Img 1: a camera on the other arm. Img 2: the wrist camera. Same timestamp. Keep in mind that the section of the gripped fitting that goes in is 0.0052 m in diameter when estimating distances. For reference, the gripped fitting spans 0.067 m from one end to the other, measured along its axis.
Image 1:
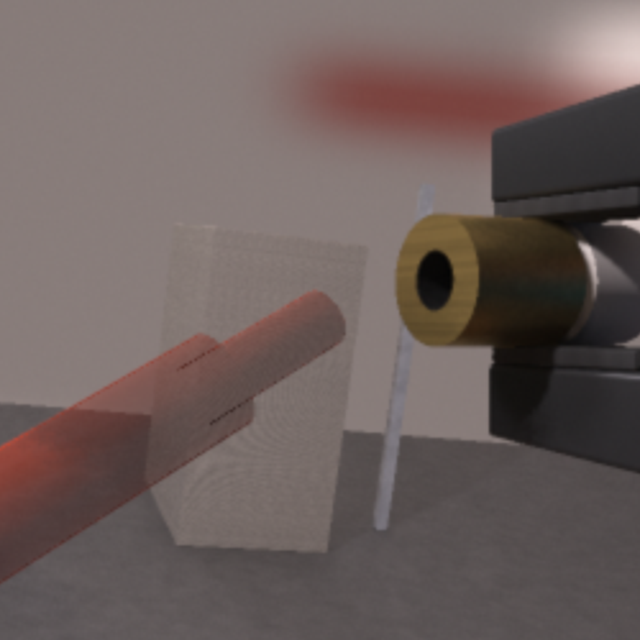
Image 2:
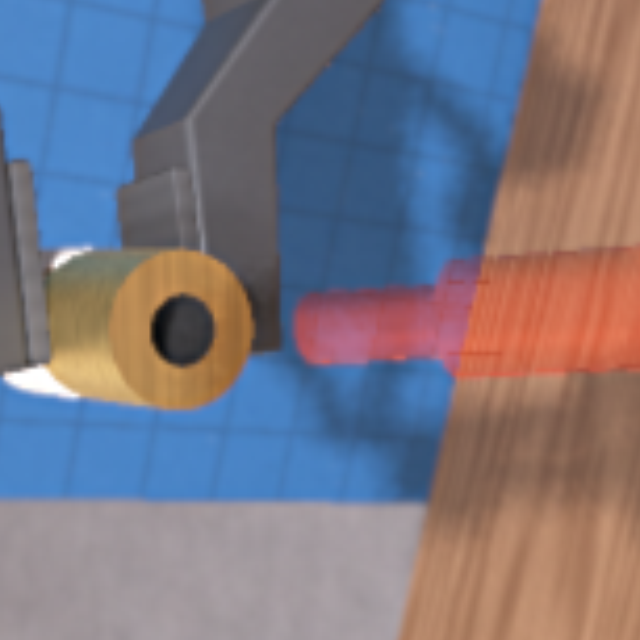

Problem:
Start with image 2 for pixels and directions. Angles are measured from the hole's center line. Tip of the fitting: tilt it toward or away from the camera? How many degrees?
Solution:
Away, 26°

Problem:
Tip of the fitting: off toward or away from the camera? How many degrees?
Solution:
Toward, 26°

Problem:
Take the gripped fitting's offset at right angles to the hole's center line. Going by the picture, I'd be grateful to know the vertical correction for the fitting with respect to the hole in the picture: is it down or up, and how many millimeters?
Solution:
Down, 0.8 mm

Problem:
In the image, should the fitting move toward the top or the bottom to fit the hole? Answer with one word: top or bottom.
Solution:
bottom

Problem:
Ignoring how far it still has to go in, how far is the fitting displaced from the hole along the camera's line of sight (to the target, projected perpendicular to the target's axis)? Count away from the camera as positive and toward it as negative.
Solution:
+3.4 mm

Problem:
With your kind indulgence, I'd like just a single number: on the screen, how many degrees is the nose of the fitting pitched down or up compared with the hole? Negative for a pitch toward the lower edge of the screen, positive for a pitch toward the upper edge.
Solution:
-7°
